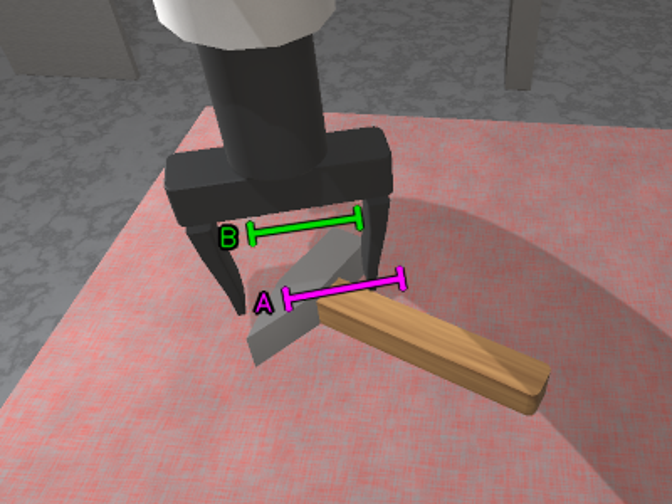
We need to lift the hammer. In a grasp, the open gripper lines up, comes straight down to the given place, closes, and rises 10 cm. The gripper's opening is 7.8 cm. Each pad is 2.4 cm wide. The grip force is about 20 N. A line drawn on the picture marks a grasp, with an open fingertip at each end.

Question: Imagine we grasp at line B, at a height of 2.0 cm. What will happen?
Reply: The fingers miss it, and close on air.
